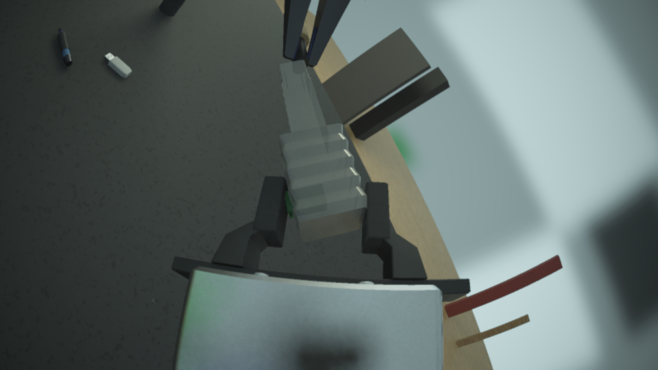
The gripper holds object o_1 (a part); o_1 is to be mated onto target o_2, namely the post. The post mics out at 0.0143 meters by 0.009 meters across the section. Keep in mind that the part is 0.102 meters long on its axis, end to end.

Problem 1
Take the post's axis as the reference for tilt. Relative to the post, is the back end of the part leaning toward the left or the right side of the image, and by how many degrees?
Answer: Toward the right side, 6 degrees

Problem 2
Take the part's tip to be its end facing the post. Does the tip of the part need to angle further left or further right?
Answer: Further right

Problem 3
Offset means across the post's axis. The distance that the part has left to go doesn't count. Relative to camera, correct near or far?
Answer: Far

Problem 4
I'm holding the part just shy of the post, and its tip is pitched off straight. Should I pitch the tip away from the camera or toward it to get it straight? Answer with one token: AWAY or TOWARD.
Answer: AWAY

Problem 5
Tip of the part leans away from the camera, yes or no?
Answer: No

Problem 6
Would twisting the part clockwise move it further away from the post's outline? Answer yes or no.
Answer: No

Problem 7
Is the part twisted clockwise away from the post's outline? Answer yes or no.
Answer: No

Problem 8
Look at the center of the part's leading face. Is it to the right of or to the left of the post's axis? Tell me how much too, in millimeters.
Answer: left, 5.9 mm

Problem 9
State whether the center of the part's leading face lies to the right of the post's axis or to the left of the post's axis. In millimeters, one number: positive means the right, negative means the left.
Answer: -5.9

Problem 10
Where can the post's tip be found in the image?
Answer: (300,66)

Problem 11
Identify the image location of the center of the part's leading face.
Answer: (292,74)

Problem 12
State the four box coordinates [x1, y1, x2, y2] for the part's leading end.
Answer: [278, 59, 305, 88]

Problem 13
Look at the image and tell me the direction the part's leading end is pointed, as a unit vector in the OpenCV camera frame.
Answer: [-0.24, -0.87, 0.43]

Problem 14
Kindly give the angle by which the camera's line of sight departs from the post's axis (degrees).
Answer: 33°

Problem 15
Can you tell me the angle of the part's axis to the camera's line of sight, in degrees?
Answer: 40°

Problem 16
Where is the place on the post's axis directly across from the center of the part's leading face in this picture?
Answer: (302,77)

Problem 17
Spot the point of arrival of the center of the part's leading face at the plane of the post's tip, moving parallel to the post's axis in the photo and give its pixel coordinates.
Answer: (291,62)
